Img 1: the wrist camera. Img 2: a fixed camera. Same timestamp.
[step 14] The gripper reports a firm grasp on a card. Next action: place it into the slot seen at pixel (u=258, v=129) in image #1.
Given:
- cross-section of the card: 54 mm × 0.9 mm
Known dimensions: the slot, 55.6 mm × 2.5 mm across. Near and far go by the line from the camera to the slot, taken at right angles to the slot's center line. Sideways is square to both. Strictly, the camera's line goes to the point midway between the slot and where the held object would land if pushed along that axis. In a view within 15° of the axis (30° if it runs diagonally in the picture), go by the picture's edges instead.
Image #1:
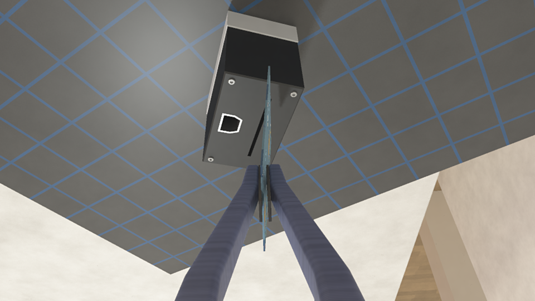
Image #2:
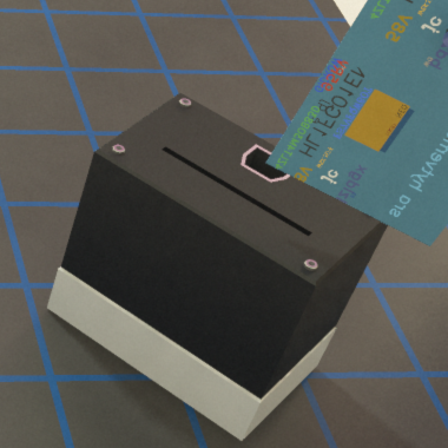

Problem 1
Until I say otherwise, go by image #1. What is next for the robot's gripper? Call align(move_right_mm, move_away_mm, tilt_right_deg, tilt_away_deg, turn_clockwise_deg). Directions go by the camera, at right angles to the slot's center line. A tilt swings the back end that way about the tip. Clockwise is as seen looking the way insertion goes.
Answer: align(-7.6, 32.5, 4, 8, 17)
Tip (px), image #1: [269, 106]
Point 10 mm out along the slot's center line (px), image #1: [259, 139]
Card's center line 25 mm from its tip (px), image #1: [268, 131]
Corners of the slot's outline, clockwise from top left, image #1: [268, 98], [271, 99], [250, 156], [247, 155]
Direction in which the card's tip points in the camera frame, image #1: [0.04, -0.62, 0.78]
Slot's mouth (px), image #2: [234, 190]
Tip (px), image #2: [347, 203]
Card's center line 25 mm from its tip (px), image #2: [391, 140]
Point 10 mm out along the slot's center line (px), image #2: [244, 165]
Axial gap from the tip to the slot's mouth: 15 mm
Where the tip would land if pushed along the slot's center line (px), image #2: [329, 240]
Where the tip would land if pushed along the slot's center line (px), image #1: [268, 91]
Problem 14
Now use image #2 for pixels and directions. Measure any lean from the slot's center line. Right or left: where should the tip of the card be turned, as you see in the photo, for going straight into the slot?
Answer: right
